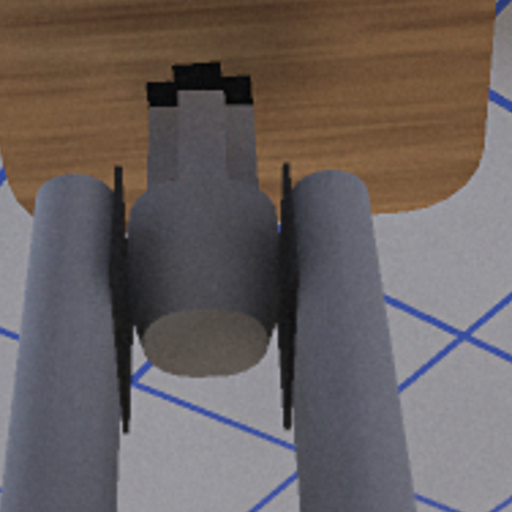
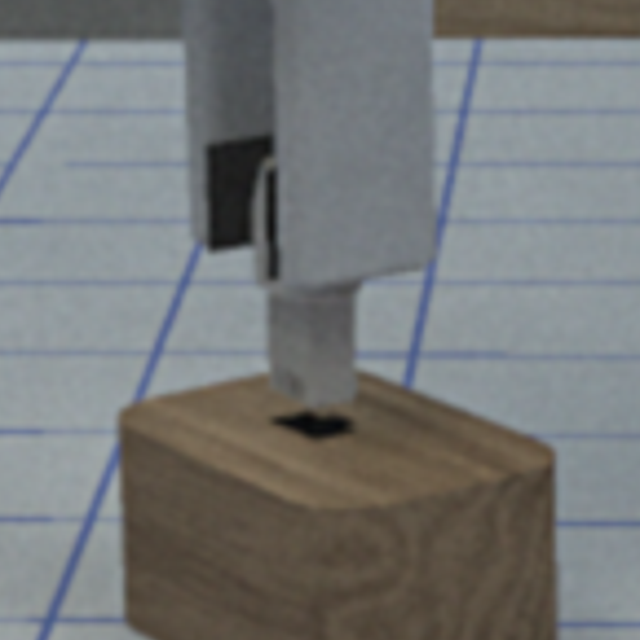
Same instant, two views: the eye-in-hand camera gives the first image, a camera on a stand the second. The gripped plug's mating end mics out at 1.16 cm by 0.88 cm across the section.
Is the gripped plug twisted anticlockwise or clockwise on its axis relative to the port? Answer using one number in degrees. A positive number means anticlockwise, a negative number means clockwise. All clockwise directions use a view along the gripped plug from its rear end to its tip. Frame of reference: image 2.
-4
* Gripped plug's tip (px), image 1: (201, 127)
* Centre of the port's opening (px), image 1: (200, 103)
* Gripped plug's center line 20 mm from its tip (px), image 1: (203, 253)
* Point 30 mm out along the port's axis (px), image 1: (203, 294)
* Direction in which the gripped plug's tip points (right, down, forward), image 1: [-0.04, -0.70, 0.71]
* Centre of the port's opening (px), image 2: (312, 425)
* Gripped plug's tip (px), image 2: (311, 394)
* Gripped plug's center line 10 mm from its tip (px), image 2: (309, 323)
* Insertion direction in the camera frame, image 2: [0.03, 0.97, 0.22]
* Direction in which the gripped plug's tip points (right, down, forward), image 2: [0.03, 0.97, 0.22]
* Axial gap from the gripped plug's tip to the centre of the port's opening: 4.4 mm
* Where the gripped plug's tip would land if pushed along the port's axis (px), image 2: (312, 425)
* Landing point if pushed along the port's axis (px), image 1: (201, 103)
